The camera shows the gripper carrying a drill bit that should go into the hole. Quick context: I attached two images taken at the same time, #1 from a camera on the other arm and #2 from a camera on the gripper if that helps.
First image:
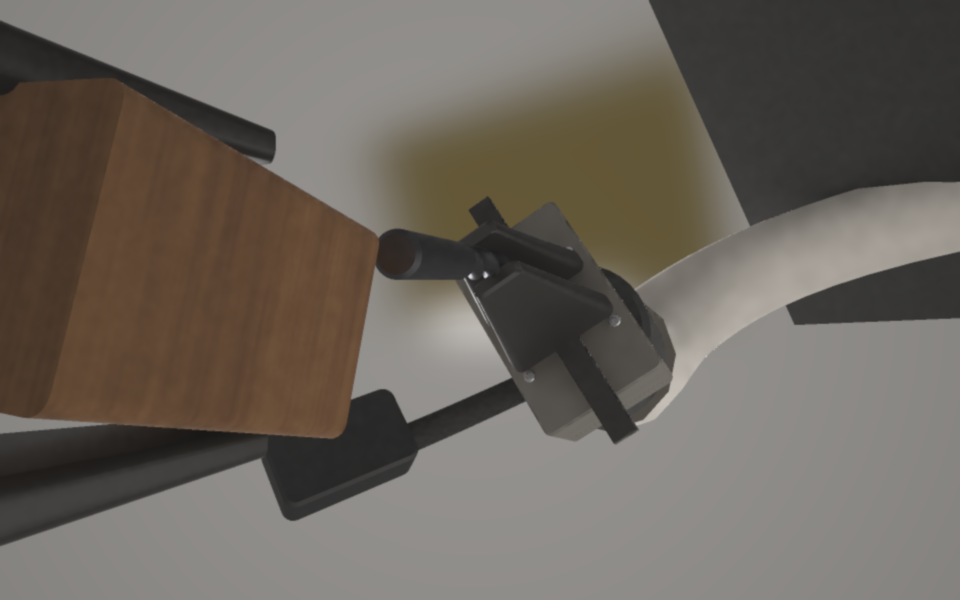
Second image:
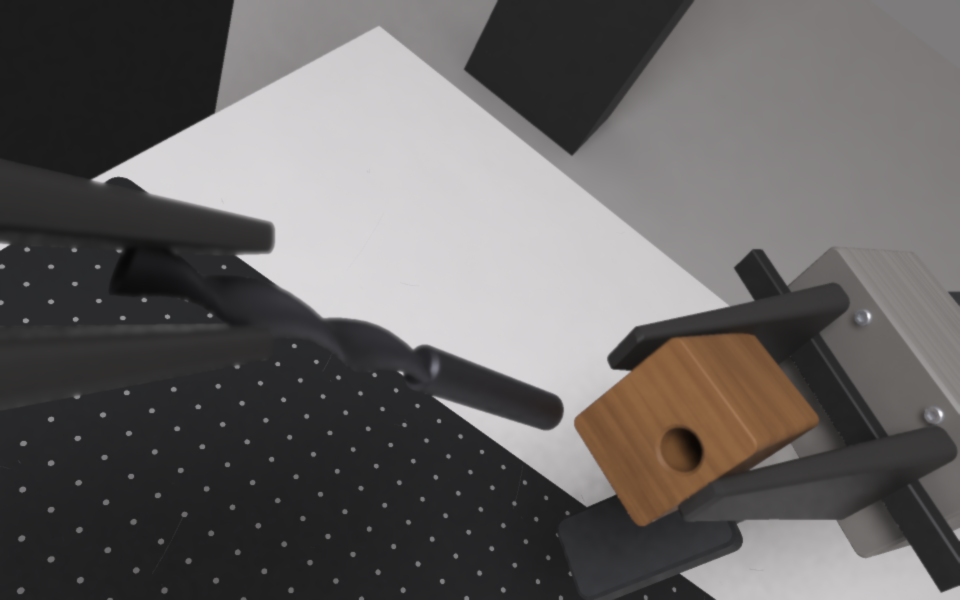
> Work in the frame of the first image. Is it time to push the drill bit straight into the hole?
Not yet. Swing the drill bit's rear end 9.7 deg toward the bottom of the picture and 14.0 deg nearer to the camera, pivoting on its leading end. Shift the drill bit 2.58 cm toward the bottom of the picture and 1.00 cm further from the camera. Then slide it straight in.
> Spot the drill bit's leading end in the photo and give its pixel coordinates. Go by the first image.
[395, 254]
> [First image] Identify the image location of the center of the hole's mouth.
[240, 358]
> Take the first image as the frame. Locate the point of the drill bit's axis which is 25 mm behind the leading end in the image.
[431, 258]
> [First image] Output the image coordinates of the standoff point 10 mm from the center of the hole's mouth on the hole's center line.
[278, 366]
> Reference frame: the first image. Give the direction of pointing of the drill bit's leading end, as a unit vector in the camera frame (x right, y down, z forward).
[-0.21, 0.03, -0.98]
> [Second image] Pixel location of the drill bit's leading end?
[549, 412]
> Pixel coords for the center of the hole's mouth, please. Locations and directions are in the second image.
[679, 450]
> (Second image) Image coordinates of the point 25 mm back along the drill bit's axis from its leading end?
[490, 391]
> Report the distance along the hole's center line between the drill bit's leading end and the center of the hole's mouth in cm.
1.70 cm
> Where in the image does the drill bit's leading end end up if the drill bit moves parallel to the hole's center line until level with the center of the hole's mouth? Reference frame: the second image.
[585, 405]
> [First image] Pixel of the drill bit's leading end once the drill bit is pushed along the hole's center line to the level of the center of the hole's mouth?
[346, 225]
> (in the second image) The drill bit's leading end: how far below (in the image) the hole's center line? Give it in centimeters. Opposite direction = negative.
-1.67
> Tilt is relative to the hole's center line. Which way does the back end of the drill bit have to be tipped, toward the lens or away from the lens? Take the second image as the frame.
Away from the lens
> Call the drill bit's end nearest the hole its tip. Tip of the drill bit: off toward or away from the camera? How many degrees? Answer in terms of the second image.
Away, 6.7°
